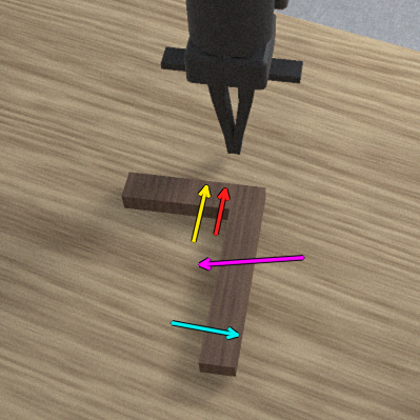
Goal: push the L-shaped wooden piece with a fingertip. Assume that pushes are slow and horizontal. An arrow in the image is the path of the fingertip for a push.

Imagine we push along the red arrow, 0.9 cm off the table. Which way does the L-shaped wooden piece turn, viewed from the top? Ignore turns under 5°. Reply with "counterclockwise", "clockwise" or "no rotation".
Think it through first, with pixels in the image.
The push goes from (215, 233) to (225, 189).
In the image, it goes mostly up.
The center of mass is at (214, 244).
The push's line passes through the center of mass.
Pushing up, through the center of mass, slides it with almost no turn.
Answer: no rotation
